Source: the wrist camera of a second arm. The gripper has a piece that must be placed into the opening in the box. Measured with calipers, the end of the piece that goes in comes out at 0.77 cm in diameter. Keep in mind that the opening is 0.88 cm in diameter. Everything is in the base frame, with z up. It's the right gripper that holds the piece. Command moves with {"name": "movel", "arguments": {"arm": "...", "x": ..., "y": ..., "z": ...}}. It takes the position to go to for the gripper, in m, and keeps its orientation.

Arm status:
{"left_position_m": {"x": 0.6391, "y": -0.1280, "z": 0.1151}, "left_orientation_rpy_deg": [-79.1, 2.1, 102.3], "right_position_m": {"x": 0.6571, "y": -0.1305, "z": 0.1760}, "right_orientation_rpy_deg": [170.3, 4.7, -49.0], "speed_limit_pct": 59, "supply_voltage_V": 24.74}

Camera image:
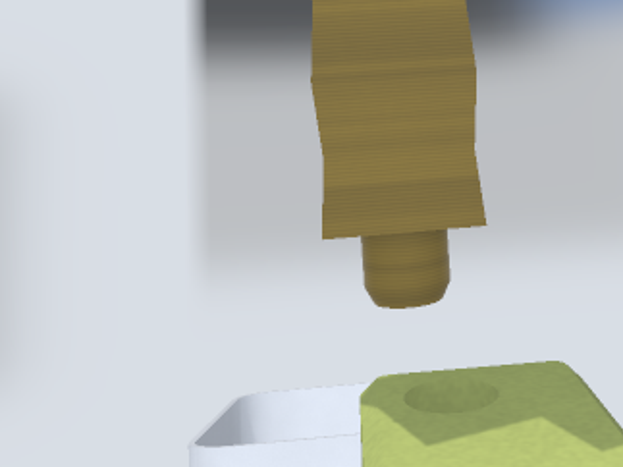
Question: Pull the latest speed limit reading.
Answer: 59%
